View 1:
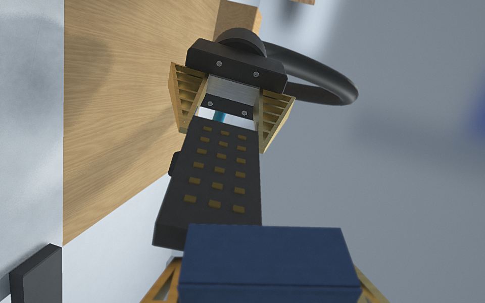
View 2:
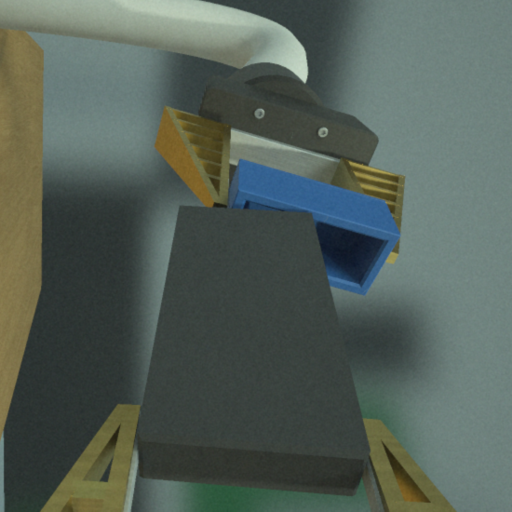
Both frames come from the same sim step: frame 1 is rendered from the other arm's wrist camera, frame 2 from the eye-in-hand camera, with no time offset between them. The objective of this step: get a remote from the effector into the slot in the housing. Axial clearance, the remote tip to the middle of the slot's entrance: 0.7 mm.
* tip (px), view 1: [206, 246]
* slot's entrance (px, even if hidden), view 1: [262, 247]
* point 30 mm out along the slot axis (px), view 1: [258, 195]
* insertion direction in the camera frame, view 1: [0.00, 0.59, -0.81]
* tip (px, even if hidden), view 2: [243, 225]
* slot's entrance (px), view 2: [304, 245]
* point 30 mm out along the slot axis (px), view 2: [313, 300]
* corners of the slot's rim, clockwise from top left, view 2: [245, 202], [385, 241], [359, 285], [228, 249]
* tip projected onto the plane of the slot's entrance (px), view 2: [243, 224]
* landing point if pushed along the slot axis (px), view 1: [206, 248]
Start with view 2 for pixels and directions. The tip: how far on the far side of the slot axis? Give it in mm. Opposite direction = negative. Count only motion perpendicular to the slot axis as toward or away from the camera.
-10.3
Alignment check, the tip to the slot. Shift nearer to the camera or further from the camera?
further
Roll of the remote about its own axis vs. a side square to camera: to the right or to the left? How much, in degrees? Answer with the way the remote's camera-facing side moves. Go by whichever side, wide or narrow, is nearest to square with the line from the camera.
5.8° right
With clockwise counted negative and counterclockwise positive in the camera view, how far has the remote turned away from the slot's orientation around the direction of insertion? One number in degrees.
+13.5°
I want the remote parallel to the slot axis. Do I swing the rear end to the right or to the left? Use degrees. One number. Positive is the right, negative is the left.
-1.3
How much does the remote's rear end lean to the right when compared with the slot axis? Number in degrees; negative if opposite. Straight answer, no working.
1.3
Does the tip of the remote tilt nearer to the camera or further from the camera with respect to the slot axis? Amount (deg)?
0.5° nearer
